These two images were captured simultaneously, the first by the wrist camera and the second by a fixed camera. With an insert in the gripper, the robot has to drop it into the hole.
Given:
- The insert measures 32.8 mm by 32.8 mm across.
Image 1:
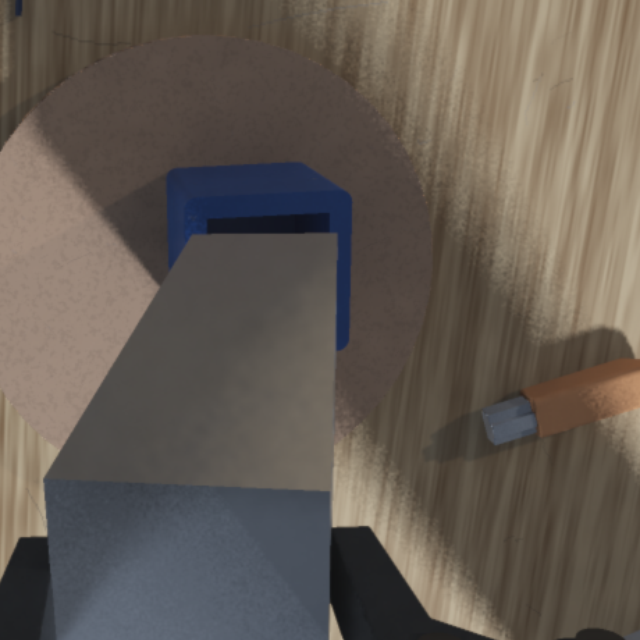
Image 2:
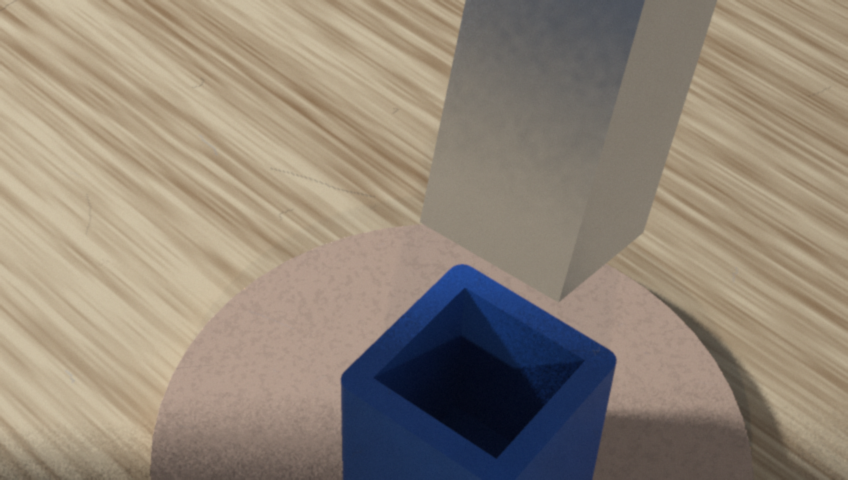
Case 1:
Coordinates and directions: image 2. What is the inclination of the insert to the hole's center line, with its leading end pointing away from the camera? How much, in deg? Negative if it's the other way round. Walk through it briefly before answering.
Leading end at (533, 227)
30 mm back along its center line: (566, 100)
If it were straight, that would be at (546, 118)
The difference has a component of 23.1 px away from the camera
At about 3.67 px/mm, that's 23.1 / 3.67 = 6.3 mm
Its back end leans asin(6.3 / 30) = 12° that way, so its leading end points toward the camera
So: -12
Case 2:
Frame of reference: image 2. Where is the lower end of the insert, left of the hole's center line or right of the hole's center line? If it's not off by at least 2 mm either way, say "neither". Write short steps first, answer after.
Leading end at (533, 227), hole at (479, 369)
Gap along the axis ≈ 41.7 mm
Pushed straight in, it lands at (517, 355)
Its miss has a component of 35.9 px right
Scale that way ≈ 4.58 px/mm
Offset = 35.9 / 4.58 = 7.8 mm
So: Right
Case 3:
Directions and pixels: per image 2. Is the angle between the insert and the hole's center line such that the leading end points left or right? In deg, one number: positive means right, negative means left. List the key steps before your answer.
Leading end at (533, 227)
30 mm back along its center line: (566, 100)
If it were straight, that would be at (546, 118)
The difference has a component of 18.3 px right
At about 5.39 px/mm, that's 18.3 / 5.39 = 3.4 mm
Its back end leans asin(3.4 / 30) = 7° that way, so its leading end points left
So: -7
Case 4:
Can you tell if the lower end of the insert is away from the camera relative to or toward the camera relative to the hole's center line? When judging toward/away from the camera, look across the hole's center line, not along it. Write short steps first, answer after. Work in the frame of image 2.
Image 2: leading end at (533, 227), hole at (479, 369)
Image 1: leading end at (264, 302), hole at (268, 275)
Let g be the gap along the axis, d the offset away from image 2's camera, and s the offset to the right in image 2
s ≈ 7.8 mm
In image 2 it looks 29.0 mm out along the axis: 0.6 g + 0.8 d - 0.02 s = 29.0
In image 1 it looks -4.4 mm across the axis (right is positive): -1.0 d + 0.07 s = -4.4
Solving: g = 42.0 mm, d = 4.9 mm
So: Away
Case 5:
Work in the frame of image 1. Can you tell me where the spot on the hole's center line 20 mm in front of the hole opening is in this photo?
(282, 294)
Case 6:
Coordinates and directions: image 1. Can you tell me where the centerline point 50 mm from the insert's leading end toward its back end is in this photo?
(246, 375)
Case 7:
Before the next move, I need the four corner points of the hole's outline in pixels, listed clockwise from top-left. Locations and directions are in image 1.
(206, 218), (330, 212), (328, 331), (208, 337)
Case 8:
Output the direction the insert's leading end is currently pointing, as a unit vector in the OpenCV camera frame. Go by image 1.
[0.21, -0.31, 0.93]
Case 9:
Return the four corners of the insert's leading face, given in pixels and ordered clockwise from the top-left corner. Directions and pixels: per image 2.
(419, 222), (511, 160), (643, 232), (558, 302)
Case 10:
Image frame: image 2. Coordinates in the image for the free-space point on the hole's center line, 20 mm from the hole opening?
(485, 311)
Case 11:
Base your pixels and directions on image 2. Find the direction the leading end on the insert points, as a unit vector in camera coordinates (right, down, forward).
[-0.17, 0.79, 0.59]
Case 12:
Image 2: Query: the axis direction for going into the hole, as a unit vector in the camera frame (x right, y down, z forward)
[-0.03, 0.67, 0.74]
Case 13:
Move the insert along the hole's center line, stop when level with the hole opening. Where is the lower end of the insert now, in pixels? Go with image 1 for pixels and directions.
(237, 262)
